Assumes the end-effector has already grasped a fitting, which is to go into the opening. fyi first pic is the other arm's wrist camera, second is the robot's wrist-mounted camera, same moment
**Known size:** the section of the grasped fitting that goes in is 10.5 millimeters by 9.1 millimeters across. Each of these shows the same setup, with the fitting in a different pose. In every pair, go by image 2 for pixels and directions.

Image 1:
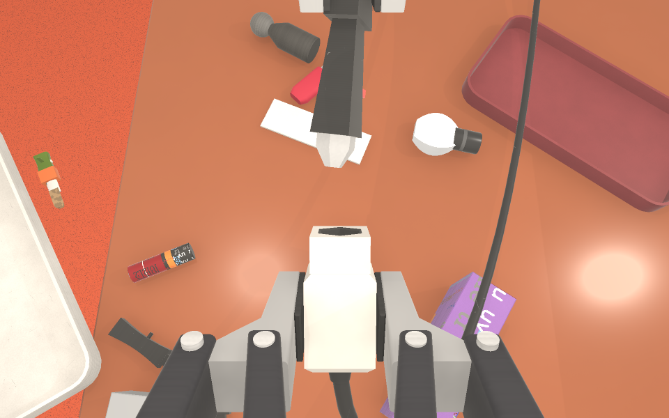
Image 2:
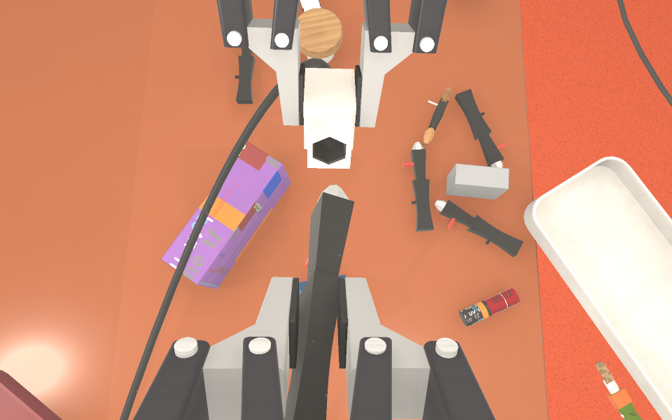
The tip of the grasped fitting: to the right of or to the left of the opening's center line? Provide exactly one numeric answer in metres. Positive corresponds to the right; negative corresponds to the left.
0.002
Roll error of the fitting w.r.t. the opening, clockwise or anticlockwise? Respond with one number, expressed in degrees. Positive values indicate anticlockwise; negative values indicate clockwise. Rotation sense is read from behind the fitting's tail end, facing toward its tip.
-17
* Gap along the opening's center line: 0.017 m

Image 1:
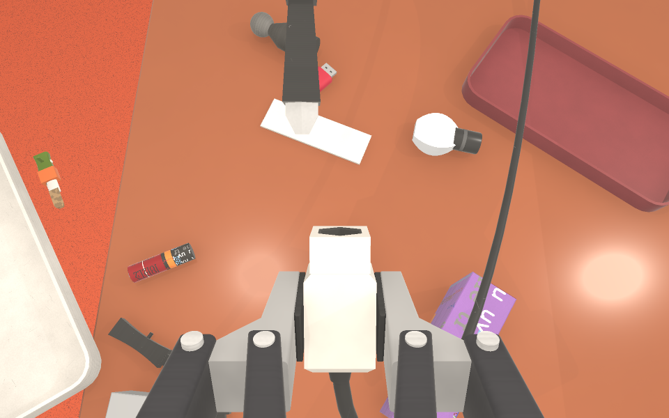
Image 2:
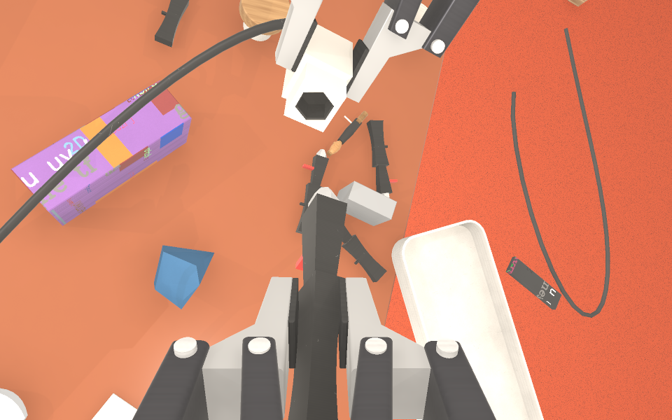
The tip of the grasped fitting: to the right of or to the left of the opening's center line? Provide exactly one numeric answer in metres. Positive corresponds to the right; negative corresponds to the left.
0.006
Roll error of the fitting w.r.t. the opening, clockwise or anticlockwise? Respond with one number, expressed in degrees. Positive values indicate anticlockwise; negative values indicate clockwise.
3
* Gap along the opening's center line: 0.026 m

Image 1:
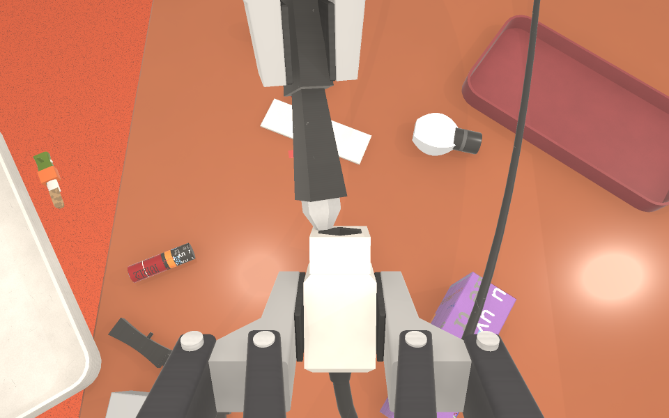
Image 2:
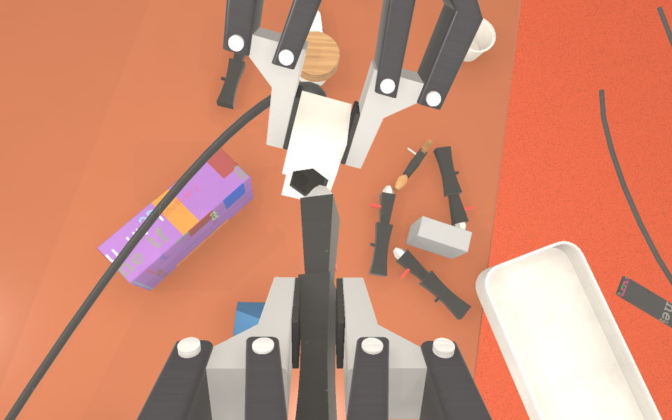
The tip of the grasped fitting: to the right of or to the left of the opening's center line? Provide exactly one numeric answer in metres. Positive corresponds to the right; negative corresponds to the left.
0.004
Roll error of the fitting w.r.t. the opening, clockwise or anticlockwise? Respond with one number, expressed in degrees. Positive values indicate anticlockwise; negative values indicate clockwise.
24
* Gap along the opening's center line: 0.000 m

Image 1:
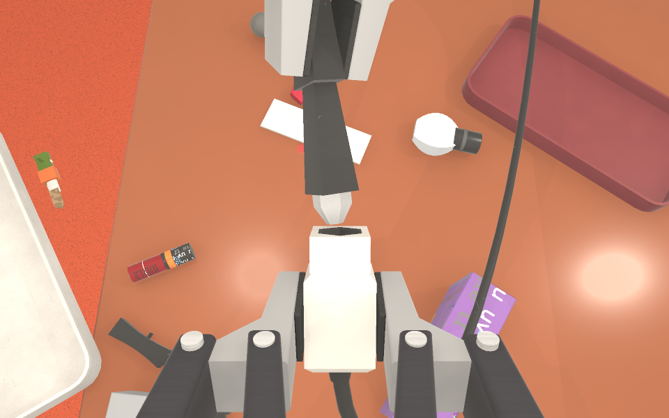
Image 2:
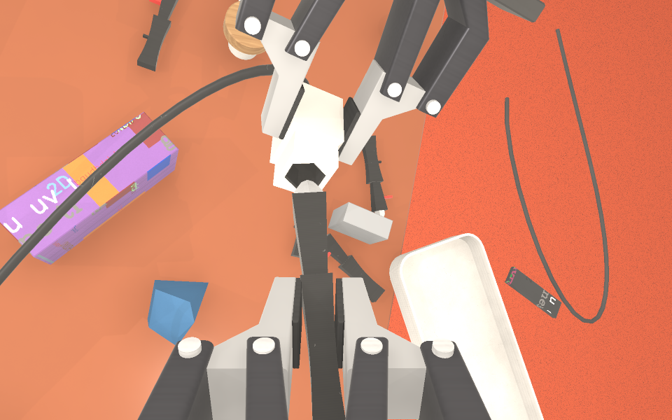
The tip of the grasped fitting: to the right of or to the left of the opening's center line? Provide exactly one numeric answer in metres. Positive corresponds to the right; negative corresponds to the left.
0.001
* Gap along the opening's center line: 0.002 m

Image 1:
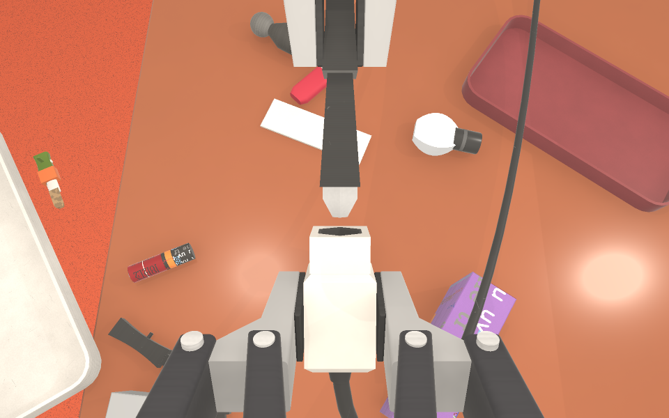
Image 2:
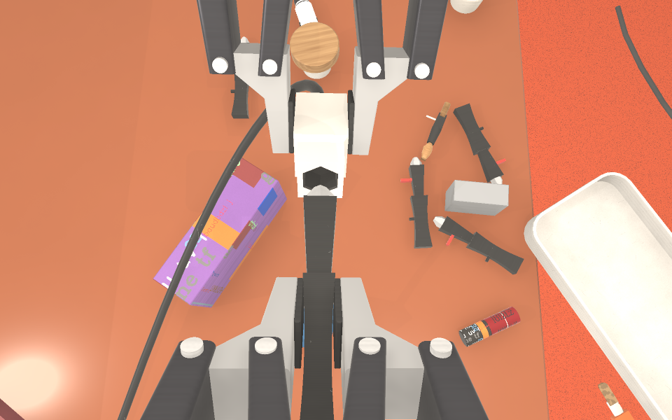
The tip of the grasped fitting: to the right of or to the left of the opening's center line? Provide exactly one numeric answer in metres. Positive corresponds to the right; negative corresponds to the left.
0.000
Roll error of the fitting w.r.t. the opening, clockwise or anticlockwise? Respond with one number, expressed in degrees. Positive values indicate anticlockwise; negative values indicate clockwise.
0
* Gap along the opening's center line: 0.004 m
